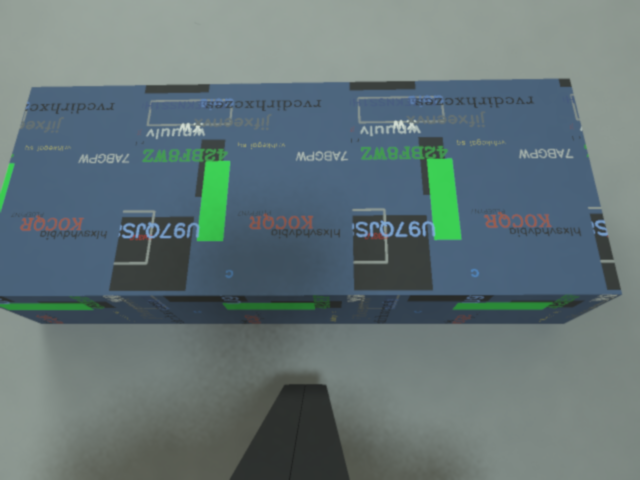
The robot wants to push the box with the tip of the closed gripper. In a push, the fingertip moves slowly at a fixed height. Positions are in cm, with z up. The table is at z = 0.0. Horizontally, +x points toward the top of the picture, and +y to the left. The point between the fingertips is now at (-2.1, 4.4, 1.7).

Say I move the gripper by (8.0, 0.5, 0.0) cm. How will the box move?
It slides along with almost no turn.
